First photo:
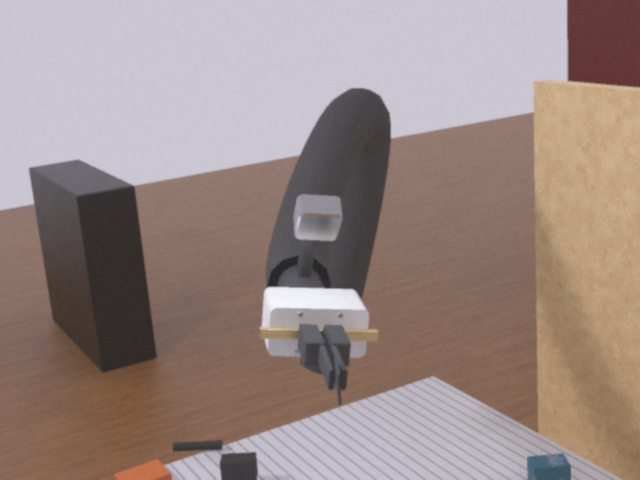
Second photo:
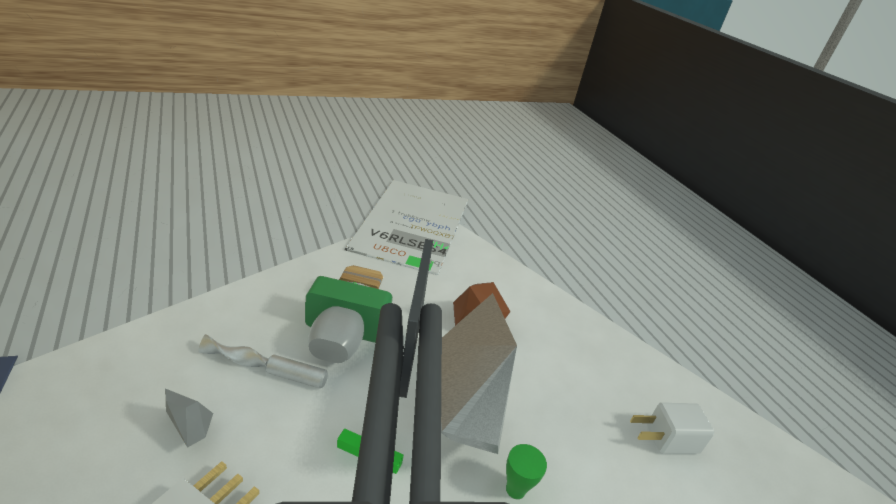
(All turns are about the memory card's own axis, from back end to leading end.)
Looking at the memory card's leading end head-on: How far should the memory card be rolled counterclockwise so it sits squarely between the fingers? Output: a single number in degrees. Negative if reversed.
-7
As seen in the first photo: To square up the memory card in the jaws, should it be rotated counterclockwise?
no
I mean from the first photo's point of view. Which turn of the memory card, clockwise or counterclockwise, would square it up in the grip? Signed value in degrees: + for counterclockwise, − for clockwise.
-7
